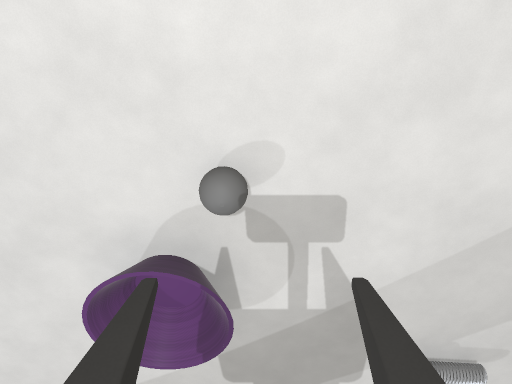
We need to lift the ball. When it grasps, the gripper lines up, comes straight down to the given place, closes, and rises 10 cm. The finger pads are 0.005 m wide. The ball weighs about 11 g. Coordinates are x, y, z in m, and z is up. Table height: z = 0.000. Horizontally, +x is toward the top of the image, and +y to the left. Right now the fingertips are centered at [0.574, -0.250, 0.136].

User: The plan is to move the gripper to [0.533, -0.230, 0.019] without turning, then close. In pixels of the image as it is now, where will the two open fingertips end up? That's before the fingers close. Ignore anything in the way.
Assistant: [173, 192] and [276, 192]

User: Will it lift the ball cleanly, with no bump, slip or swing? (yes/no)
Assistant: yes

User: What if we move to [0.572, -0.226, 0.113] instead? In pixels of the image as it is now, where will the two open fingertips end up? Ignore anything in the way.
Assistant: [112, 242] and [281, 242]

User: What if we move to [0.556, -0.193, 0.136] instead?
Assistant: [14, 316] and [195, 315]

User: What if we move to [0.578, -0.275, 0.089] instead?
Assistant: [236, 195] and [389, 195]

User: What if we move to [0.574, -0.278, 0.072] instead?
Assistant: [244, 184] and [384, 184]

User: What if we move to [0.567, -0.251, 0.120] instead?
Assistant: [172, 264] and [345, 264]

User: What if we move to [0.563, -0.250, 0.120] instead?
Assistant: [169, 269] and [339, 269]

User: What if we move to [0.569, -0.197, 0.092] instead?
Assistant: [63, 216] and [214, 216]
